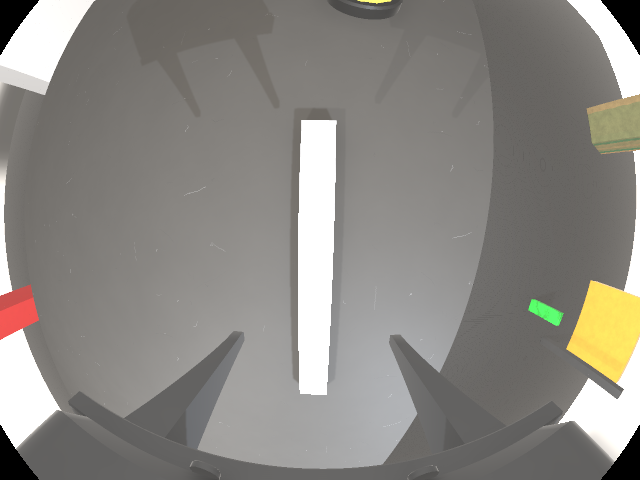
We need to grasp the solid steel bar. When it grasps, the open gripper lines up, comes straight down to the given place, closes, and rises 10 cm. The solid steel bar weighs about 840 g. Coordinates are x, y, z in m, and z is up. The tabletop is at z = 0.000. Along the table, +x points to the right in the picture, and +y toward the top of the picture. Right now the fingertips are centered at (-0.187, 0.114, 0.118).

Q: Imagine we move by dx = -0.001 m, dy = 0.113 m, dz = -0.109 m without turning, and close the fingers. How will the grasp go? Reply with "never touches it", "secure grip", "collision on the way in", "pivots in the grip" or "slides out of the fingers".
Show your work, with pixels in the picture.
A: Open fingertips: (282, 134) and (352, 135)
Their height above the table: 0.008 m
Way in: clear.
The fingers overlap it by 0.006 m from their tips.
Width at the pads: 0.027 m
Once gripped, the pads press on it head-on.
Weight: about 840 g
Center of mass: (315, 277), 0.121 m horizontally from the middle of where it's gripped
That's more twist than the pads can resist.
Answer: pivots in the grip
